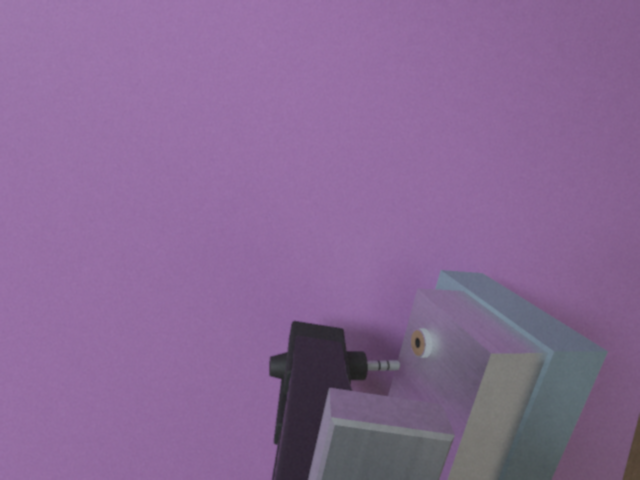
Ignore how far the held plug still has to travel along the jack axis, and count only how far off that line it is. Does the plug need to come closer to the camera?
Yes.
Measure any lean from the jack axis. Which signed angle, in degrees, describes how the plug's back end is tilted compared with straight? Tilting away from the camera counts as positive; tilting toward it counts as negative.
+6.4°
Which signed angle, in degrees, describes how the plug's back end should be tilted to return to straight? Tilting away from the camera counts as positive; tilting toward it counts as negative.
-6.4°
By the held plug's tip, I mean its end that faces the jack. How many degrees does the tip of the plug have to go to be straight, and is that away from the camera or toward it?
6.4°, away from the camera
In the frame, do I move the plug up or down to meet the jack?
up
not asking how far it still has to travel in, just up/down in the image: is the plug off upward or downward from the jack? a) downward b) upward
a
